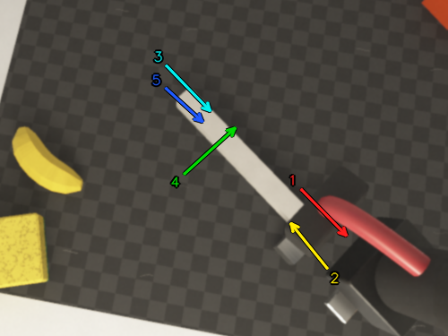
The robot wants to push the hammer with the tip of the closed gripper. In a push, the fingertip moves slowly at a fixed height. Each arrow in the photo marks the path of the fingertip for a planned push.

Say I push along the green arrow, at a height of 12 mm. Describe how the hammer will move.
It slides, and turns clockwise by about 15° (seen from above).
